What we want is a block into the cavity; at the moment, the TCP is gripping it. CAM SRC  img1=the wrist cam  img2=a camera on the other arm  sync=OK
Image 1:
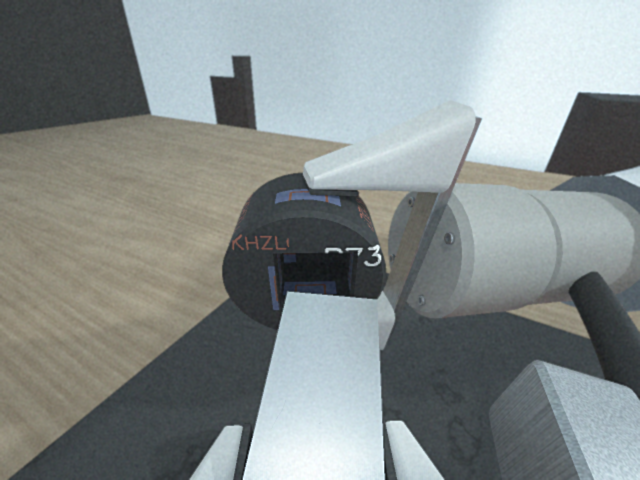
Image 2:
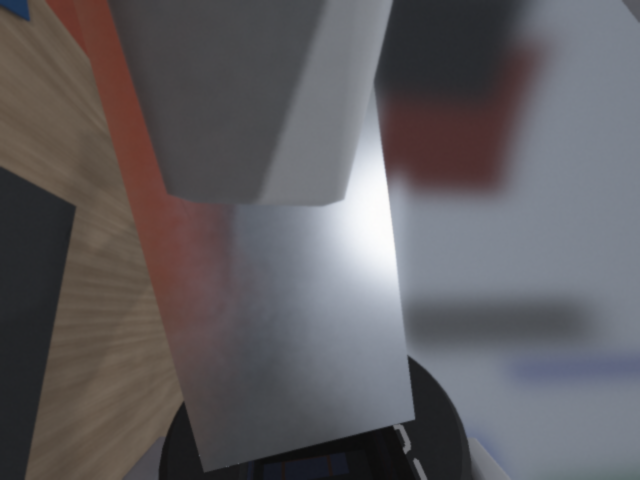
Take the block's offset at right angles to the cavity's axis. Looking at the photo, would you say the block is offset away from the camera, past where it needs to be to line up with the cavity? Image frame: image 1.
Yes

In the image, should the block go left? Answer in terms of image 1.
Yes

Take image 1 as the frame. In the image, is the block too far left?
No

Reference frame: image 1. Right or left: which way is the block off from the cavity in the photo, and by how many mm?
Right, 4.6 mm

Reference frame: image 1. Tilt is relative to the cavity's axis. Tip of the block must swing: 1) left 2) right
1

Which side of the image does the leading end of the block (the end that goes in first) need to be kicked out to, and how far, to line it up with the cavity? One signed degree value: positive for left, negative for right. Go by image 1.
8°

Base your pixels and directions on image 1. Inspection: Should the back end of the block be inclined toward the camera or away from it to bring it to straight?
The back end should be inclined 7° toward the camera.
